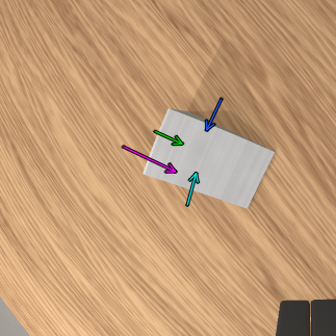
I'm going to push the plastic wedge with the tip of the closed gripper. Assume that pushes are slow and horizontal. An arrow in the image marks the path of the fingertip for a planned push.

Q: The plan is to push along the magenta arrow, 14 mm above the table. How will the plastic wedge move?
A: It slides, and turns counterclockwise by about 30° (seen from above).
